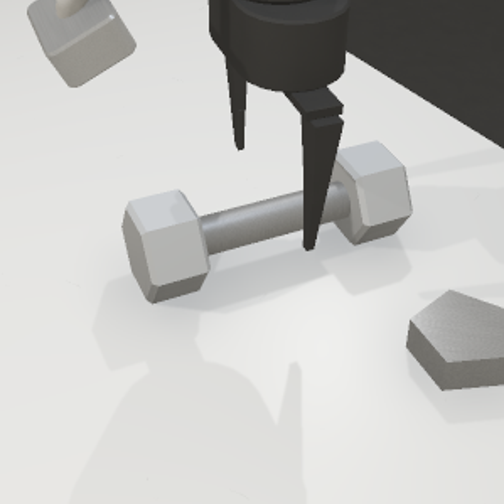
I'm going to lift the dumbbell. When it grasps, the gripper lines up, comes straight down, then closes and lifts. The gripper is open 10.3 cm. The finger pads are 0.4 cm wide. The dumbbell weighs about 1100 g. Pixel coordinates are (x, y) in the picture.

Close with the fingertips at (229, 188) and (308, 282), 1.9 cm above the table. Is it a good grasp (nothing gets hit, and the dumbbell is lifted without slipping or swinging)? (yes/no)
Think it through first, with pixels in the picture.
Way in: clear.
The fingers overlap it by 2.0 cm from their tips.
Width at the pads: 2.3 cm
Once gripped, the pads press on it head-on.
Weight: about 1100 g
Center of mass: (269, 218), 0.4 cm horizontally from the middle of where it's gripped
The pads can hold that.
Answer: yes
